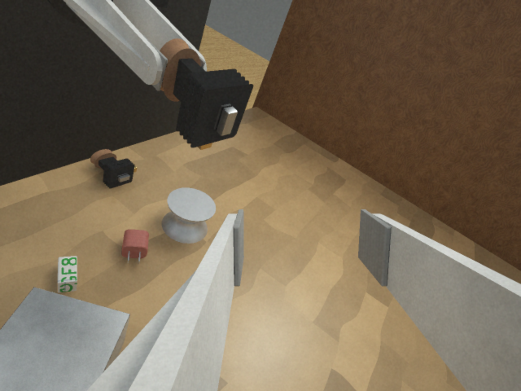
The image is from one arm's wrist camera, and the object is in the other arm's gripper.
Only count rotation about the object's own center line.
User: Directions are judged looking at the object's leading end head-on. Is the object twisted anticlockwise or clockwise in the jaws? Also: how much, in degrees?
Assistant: Anticlockwise, 7 degrees
